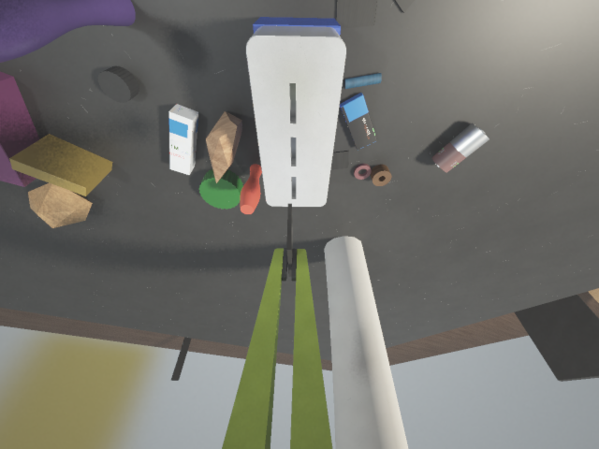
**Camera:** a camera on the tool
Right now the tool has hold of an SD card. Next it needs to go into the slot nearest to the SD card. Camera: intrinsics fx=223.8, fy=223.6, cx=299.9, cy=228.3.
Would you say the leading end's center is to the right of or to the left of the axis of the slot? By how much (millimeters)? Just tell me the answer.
0.1 mm left
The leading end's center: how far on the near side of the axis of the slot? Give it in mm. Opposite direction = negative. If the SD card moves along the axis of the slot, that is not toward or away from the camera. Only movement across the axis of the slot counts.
+1.5
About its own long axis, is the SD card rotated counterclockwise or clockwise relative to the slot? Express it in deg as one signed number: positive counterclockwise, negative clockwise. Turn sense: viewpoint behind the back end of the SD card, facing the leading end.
+1
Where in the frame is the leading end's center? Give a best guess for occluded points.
(290, 218)
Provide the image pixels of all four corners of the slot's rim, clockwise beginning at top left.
(290, 137), (296, 137), (296, 166), (291, 166)
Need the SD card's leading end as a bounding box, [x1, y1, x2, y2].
[287, 203, 292, 231]
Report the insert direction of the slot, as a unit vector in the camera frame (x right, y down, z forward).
[0.00, -0.75, 0.67]
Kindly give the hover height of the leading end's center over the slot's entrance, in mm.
76.8
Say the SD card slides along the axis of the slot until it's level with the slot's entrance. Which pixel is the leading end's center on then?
(293, 151)
